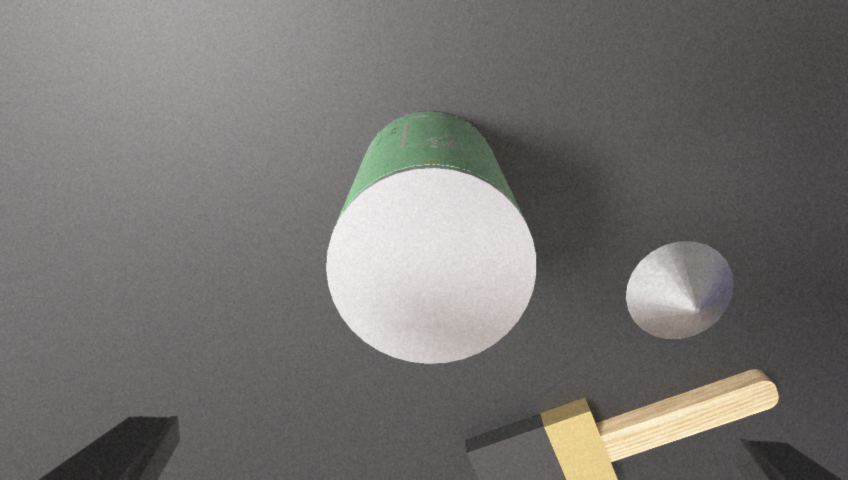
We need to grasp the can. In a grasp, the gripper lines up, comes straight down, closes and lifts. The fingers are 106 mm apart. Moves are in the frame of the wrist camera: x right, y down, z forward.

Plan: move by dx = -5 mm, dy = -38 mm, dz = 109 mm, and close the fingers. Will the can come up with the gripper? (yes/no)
yes

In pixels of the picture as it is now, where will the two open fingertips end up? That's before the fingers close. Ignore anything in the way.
(279, 232) and (576, 245)

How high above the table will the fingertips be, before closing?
93 mm
